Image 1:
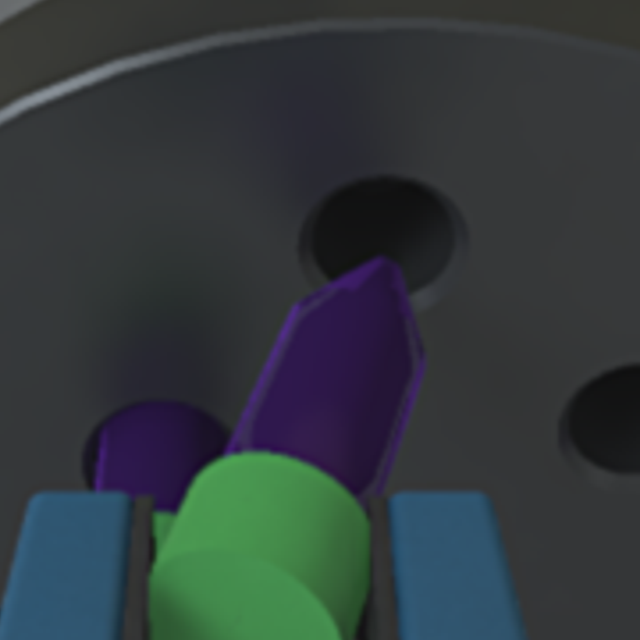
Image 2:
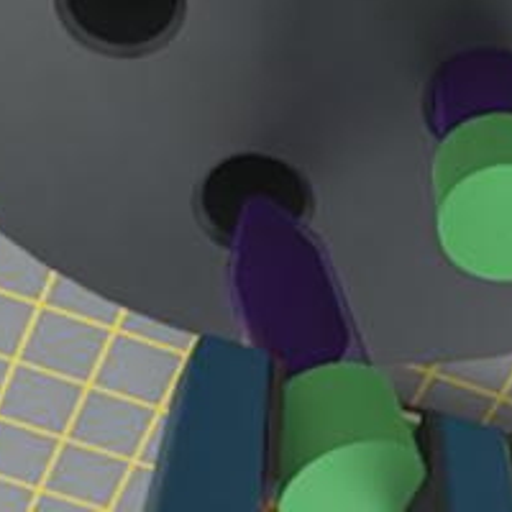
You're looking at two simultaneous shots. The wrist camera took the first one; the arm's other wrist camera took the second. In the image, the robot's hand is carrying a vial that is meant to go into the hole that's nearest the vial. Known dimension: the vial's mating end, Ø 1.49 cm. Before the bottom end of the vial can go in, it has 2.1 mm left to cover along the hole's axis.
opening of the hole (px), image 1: (383, 248)
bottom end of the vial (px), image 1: (384, 272)
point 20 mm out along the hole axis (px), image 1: (396, 367)
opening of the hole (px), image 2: (253, 203)
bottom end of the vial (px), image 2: (256, 203)
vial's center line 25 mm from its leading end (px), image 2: (296, 326)
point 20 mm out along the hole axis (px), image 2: (243, 290)
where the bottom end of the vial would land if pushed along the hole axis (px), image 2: (256, 195)
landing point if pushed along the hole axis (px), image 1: (383, 260)
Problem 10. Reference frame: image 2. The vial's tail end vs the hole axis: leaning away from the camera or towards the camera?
away
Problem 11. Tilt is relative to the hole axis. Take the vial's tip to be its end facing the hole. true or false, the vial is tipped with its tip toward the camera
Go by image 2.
true
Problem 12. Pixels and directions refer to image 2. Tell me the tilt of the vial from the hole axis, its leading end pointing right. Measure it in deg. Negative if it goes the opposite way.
-17
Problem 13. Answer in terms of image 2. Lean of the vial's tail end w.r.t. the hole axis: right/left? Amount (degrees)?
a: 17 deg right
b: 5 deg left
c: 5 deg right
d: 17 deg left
a
